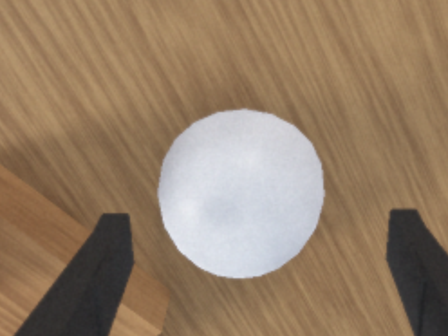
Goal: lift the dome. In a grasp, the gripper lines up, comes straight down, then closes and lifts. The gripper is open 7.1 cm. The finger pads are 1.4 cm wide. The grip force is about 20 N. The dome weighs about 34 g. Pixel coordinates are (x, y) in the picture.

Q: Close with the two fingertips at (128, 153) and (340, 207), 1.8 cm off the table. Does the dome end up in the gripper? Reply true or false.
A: false
